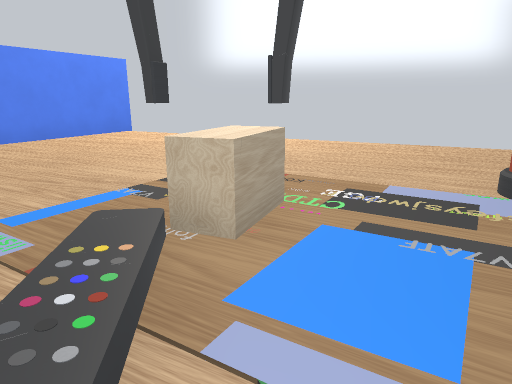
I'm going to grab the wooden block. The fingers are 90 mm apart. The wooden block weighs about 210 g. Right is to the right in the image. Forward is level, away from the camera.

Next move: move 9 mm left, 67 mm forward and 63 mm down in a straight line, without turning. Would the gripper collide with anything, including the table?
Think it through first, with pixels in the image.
Path of the gripper's tip: (214, 103) to (214, 169)
Height above the table: 88 mm to 25 mm
After 33 mm, a finger hits the wooden block at (270, 130).
Answer: Yes
